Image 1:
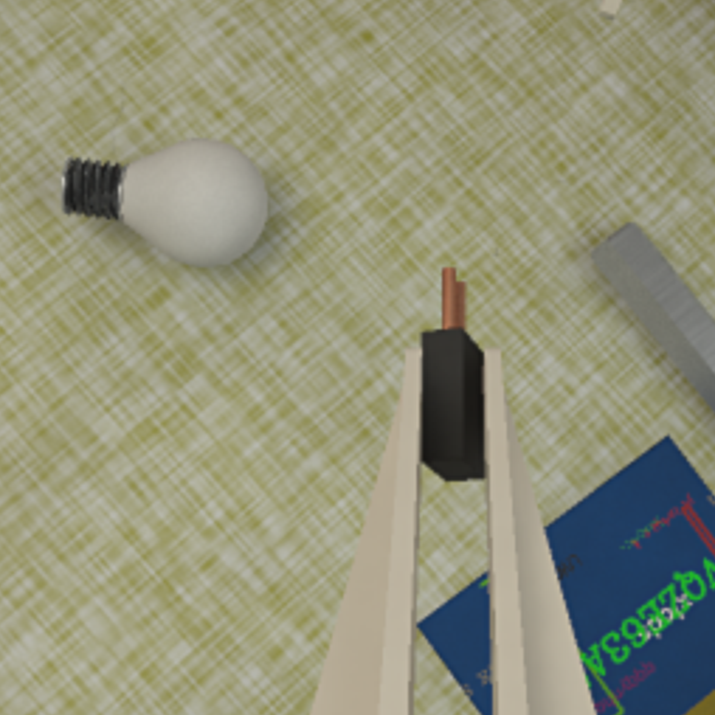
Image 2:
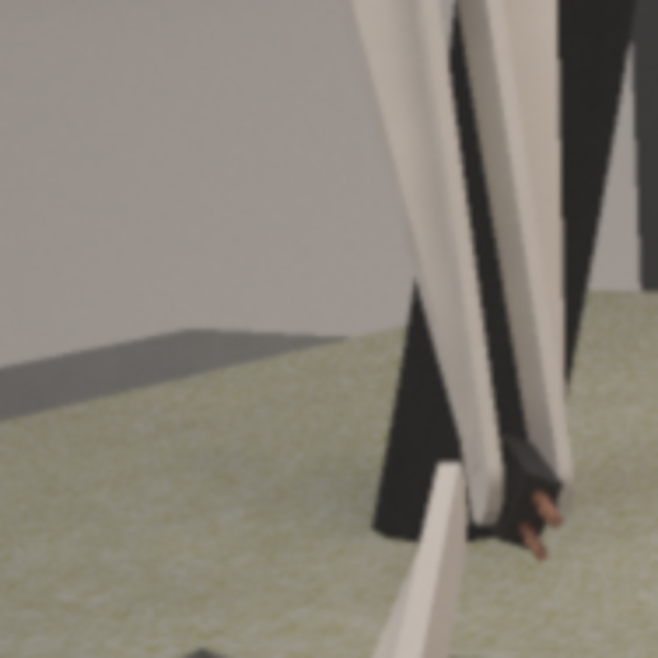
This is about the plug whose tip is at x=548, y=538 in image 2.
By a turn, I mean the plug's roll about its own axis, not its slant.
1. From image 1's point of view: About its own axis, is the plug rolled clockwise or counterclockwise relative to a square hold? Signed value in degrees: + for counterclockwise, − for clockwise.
17

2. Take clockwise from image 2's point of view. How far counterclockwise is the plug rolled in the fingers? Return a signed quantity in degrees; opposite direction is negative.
-17

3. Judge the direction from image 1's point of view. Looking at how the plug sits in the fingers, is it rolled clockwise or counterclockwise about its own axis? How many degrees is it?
Counterclockwise, 17 deg

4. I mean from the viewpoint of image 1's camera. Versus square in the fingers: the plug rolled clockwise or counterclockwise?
Counterclockwise
